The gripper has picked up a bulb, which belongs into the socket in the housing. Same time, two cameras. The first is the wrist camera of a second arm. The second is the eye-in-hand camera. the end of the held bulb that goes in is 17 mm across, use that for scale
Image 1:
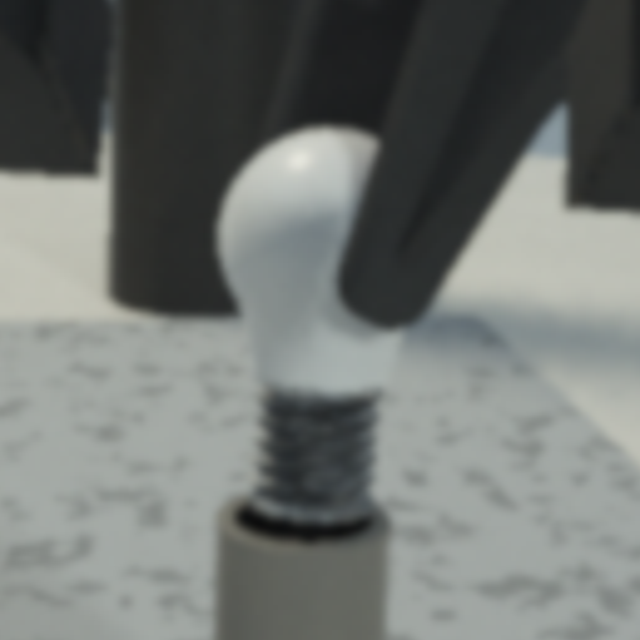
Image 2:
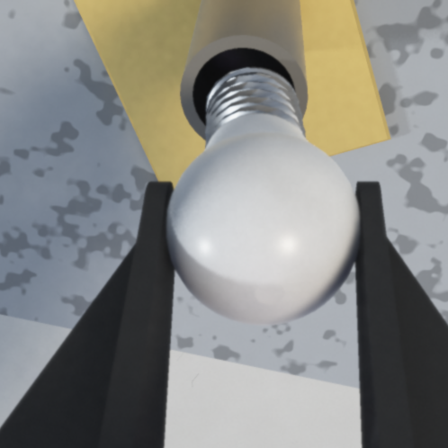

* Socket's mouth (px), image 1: [303, 518]
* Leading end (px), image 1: [310, 505]
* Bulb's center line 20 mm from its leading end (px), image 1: [321, 355]
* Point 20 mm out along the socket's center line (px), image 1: [308, 369]
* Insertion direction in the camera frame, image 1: [-0.03, 0.97, 0.24]
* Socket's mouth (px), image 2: [244, 97]
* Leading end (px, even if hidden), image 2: [252, 107]
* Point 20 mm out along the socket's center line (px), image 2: [240, 149]
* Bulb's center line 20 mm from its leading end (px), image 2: [258, 170]
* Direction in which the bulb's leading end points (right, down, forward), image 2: [-0.08, -0.61, 0.78]
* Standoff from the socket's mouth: 1 mm
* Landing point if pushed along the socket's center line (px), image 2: [252, 105]
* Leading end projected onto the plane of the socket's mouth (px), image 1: [309, 512]

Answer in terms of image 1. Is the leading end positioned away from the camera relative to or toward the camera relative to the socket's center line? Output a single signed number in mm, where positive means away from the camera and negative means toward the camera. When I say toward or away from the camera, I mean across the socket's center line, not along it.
2

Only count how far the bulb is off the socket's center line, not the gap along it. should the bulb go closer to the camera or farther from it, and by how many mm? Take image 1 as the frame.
closer to the camera, 2 mm

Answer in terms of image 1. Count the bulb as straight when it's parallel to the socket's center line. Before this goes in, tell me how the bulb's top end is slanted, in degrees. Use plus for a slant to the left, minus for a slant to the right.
-2.4°

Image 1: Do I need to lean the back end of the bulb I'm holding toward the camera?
Yes.

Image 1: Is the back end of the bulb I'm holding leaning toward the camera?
No.

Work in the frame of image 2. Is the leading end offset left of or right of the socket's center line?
Right

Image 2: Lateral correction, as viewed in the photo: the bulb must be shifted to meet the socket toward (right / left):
Left
